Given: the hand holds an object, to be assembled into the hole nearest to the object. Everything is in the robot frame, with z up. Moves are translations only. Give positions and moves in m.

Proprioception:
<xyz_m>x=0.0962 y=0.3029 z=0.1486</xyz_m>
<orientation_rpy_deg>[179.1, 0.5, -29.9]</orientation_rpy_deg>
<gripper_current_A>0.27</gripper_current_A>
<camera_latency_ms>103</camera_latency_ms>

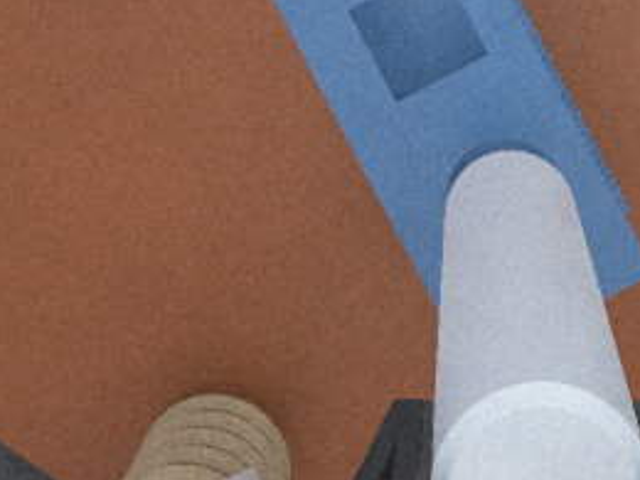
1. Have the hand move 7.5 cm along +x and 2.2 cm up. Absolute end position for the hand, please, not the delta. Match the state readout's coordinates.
x=0.1712 y=0.3029 z=0.1706
